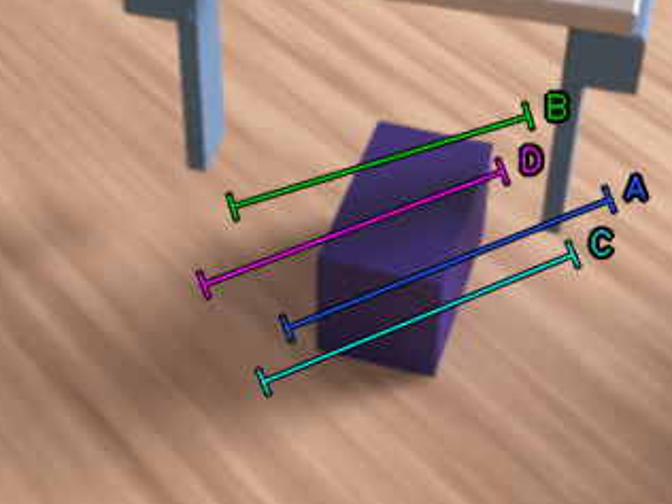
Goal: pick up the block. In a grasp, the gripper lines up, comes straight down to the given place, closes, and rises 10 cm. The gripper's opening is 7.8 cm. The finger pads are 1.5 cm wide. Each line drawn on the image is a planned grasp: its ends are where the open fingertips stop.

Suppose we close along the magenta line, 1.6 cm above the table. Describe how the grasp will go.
It's held firmly, and lifts cleanly.
